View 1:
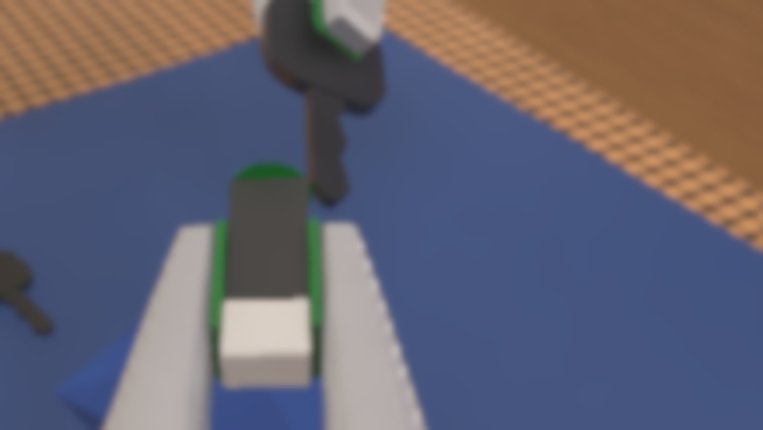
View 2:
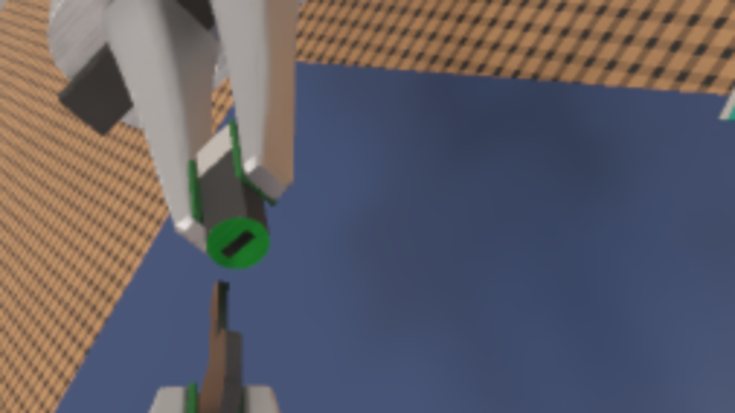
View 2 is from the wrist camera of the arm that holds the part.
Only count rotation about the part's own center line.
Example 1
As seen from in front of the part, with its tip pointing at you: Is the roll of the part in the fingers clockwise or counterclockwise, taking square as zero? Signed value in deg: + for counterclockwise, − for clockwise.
17
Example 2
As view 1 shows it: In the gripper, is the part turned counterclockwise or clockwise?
counterclockwise
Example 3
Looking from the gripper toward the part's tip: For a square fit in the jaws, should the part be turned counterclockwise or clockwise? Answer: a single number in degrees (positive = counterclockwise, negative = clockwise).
17
